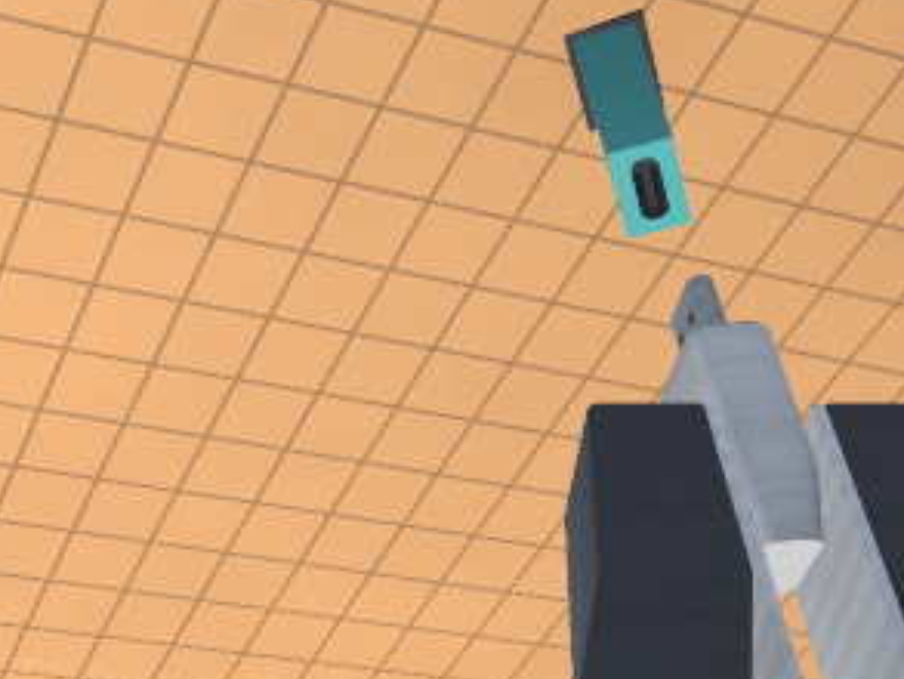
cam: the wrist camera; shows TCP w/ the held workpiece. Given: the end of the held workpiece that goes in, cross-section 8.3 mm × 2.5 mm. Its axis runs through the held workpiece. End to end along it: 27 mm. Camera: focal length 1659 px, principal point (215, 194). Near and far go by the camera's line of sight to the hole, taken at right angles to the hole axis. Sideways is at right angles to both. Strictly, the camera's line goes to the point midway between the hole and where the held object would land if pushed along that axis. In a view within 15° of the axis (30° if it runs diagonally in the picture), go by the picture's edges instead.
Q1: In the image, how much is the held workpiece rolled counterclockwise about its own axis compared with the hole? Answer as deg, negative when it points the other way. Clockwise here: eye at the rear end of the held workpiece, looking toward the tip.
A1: -20
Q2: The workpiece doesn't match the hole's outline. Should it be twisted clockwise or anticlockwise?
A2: anticlockwise
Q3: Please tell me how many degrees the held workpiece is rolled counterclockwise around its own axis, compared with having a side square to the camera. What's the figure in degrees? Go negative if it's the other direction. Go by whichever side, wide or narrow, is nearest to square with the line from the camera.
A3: -23
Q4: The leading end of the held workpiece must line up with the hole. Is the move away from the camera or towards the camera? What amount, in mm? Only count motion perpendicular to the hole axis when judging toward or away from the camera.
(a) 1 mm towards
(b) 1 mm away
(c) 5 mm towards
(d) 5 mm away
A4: b
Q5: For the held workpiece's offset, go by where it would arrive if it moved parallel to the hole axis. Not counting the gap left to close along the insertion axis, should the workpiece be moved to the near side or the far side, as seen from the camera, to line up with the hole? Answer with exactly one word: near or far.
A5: far
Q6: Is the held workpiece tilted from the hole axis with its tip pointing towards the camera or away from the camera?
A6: towards
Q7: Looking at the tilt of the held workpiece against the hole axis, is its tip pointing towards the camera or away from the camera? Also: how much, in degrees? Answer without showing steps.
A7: 10° towards
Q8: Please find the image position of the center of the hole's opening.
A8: (650, 189)
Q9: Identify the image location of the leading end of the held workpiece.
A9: (690, 299)
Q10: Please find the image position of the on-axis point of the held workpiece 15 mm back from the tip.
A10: (736, 442)
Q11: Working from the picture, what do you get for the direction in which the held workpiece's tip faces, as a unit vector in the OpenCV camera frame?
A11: [-0.09, -0.78, 0.62]
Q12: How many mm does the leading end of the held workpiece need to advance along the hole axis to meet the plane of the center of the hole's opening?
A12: 16 mm
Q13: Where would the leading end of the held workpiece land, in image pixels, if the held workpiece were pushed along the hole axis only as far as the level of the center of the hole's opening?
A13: (653, 178)
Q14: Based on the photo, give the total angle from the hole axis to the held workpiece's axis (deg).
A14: 10
